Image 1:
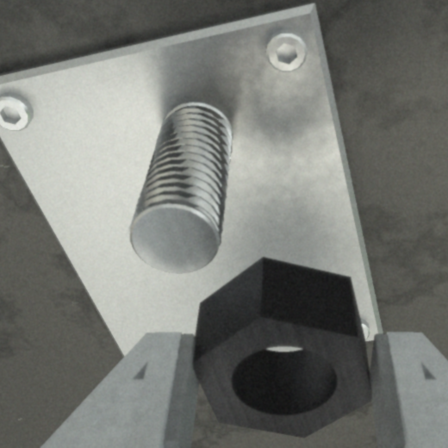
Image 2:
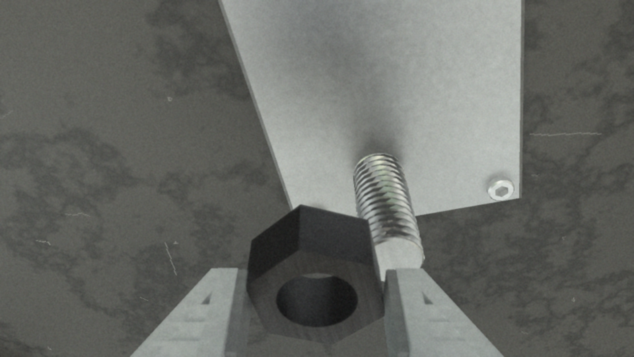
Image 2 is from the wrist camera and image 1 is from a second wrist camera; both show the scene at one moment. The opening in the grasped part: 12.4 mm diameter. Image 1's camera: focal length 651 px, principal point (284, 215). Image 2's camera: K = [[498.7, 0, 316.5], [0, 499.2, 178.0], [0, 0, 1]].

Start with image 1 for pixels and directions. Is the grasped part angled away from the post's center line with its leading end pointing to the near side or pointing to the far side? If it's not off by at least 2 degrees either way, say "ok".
ok
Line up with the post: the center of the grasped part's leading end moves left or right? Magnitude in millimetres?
15.0 mm left
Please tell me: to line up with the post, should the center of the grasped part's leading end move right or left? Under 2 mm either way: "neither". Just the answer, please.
Left
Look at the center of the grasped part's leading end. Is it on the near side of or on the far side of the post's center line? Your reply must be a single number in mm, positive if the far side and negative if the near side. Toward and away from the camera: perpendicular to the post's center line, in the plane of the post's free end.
6.4
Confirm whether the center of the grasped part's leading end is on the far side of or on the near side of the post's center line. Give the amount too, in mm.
6.4 mm to the far side
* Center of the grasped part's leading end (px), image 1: (284, 319)
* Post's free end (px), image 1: (174, 241)
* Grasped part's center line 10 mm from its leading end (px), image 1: (284, 381)
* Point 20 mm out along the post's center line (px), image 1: (148, 362)
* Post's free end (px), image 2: (392, 261)
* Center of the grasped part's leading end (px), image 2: (316, 252)
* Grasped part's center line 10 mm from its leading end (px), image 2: (316, 300)
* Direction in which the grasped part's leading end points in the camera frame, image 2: [0.00, -0.60, 0.80]
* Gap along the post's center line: 5.8 mm
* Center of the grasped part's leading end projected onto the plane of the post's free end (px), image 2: (316, 229)
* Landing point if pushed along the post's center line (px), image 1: (284, 288)
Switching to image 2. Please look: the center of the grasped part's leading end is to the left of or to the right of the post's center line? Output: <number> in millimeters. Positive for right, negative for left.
-13.1
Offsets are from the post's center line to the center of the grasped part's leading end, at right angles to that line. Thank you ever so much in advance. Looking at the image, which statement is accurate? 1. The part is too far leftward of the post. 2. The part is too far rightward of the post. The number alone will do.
1
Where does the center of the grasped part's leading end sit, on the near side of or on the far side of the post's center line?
Near side
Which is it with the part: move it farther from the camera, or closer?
Move it farther from the camera, 9.7 mm.
